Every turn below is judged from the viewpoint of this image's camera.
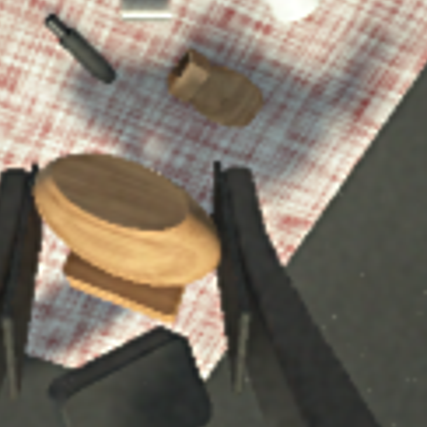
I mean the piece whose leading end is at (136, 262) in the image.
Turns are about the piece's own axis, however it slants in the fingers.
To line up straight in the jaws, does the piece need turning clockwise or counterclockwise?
Counterclockwise
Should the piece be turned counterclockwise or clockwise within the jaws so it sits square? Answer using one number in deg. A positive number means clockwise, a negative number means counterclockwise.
-22
